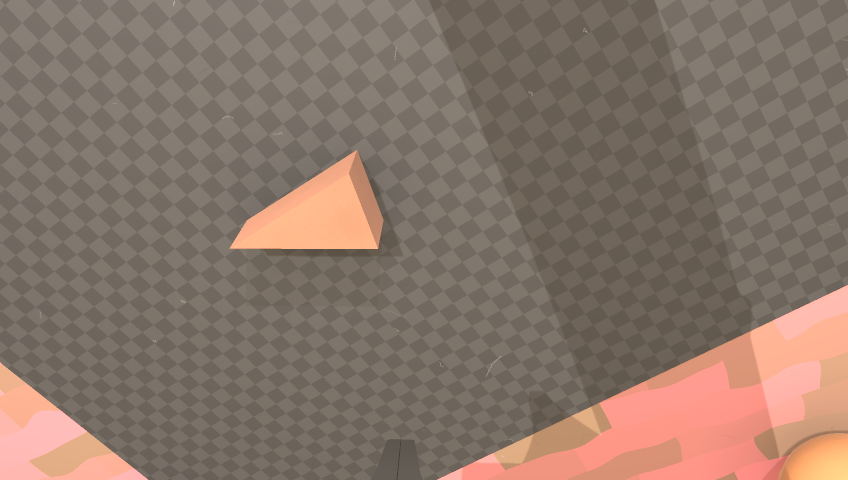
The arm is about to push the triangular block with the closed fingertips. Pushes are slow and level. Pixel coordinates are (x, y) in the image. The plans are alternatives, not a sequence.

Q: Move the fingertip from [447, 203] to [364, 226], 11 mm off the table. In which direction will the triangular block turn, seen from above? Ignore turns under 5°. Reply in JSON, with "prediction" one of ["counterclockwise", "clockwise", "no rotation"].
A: {"prediction": "clockwise"}

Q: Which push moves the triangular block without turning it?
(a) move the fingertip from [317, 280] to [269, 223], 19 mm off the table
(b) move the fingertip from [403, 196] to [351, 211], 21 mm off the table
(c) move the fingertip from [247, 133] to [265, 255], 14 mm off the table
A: (b)
